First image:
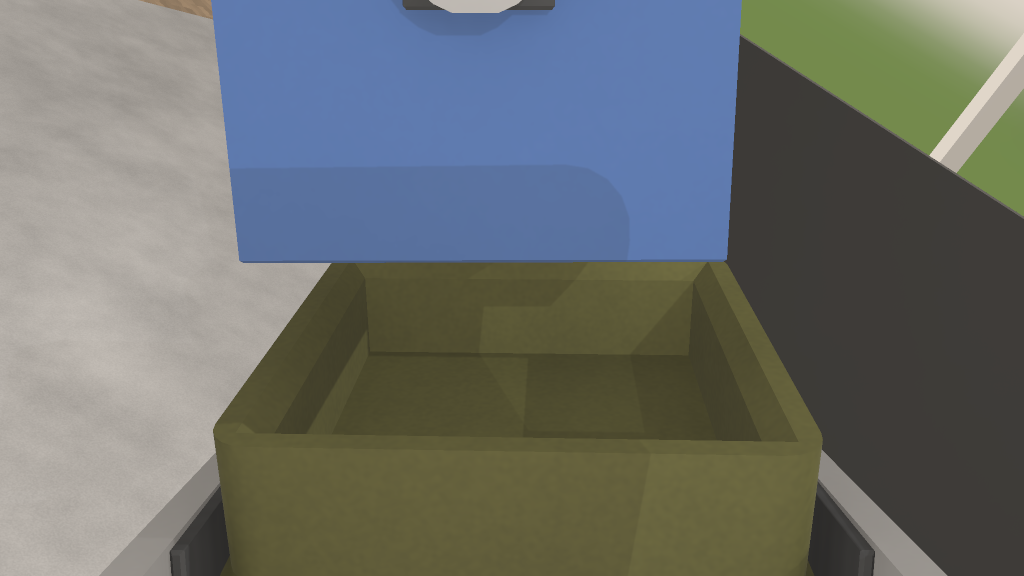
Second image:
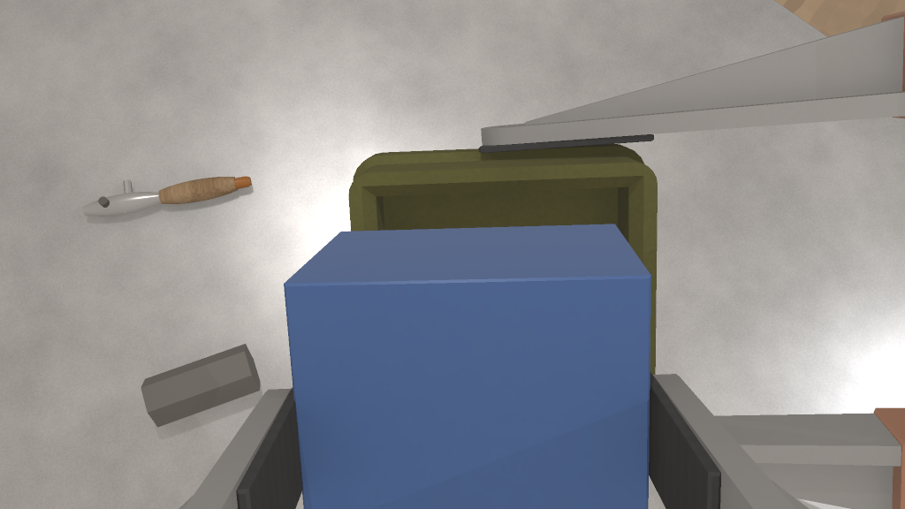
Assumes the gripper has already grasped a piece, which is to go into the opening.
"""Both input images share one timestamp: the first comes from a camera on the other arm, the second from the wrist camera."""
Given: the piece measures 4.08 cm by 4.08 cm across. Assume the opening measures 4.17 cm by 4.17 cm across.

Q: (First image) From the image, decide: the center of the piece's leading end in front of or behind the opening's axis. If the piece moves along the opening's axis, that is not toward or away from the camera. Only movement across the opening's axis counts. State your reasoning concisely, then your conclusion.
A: The first image: leading end at [495, 210], opening at [522, 328]
The second image: leading end at [480, 357], opening at [505, 316]
Let g be the gap along the axis, d the offset away from the first image's camera, and s the offset to the right in the first image
s ≈ -2.7 mm
In the first image it looks 12.4 mm out along the axis: 0.92 g + 0.39 d + 0.01 s = 12.4
In the second image it looks -4.8 mm across the axis (right is positive): -1.0 d + 0.07 s = -4.8
Solving: g = 11.6 mm, d = 4.6 mm
Final answer: behind
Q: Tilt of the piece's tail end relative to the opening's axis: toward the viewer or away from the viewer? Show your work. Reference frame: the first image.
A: If it were straight, the piece would be seen about 75° from end-on
It's seen about 78° from end-on
Its tail end leans 78 - 75 = 3° away from the viewer, so its leading end points toward the viewer
Final answer: away
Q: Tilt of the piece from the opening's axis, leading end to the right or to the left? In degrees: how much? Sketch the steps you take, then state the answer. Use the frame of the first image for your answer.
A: Leading end at [495, 210]
10 mm back along its center line: [493, 114]
If it were straight, that would be at [494, 115]
The difference has a component of 0.8 px to the left
At about 9.86 px/mm, that's 0.8 / 9.86 = 0.1 mm
Its tail end leans asin(0.1 / 10) = 1° that way, so its leading end points to the right
Final answer: 1° right
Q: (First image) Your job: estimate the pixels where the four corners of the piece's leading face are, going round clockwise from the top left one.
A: [239, 264], [345, 177], [667, 174], [726, 262]
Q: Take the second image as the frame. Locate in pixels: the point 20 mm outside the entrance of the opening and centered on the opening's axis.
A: [511, 356]
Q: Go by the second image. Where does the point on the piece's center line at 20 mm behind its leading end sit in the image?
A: [475, 409]
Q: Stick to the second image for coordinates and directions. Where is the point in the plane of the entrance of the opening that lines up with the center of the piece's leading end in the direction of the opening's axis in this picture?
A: [479, 334]
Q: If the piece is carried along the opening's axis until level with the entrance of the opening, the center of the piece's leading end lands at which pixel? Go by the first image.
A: [496, 312]
